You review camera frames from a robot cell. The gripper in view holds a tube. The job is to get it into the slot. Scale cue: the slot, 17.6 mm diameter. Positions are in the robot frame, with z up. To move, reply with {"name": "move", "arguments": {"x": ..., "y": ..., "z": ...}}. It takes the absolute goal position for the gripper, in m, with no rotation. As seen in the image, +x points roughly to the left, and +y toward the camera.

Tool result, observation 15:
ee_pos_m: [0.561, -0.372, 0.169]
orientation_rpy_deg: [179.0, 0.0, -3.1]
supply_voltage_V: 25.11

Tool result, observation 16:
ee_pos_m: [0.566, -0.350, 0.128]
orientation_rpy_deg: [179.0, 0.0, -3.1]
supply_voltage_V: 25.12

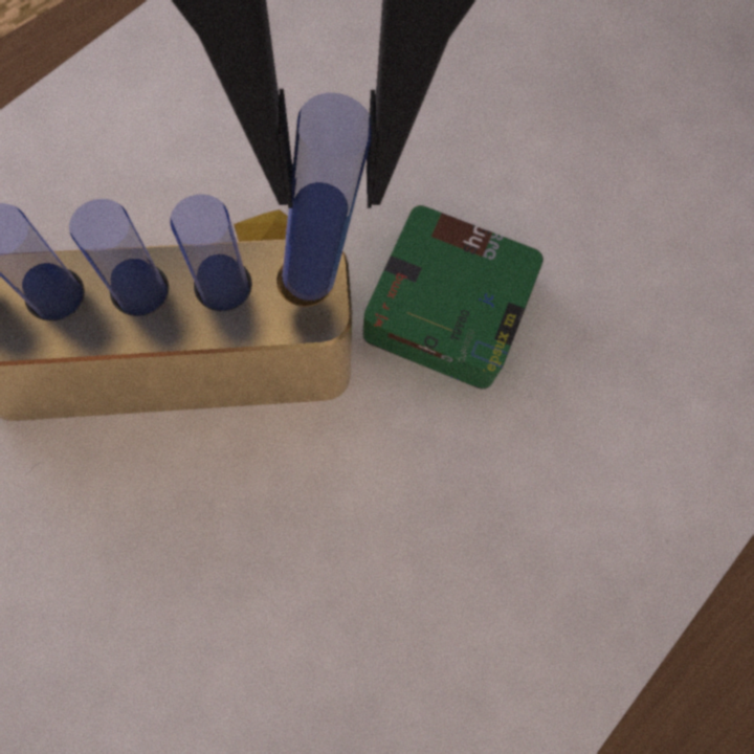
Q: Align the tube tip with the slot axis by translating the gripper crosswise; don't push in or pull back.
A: {"name": "move", "arguments": {"x": 0.567, "y": -0.357, "z": 0.128}}
